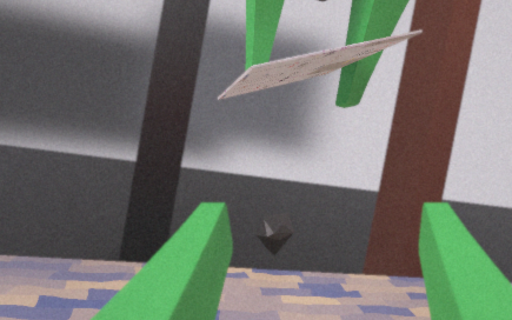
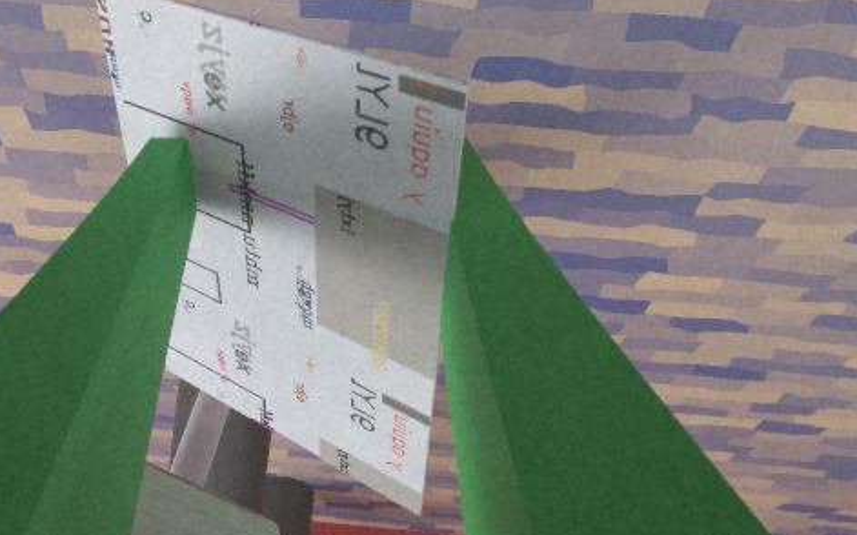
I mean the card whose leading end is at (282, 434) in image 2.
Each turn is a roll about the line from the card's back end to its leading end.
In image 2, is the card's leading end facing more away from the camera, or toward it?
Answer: Away
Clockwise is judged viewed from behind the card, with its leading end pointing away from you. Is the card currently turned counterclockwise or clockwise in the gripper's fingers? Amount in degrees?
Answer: Clockwise, 28°
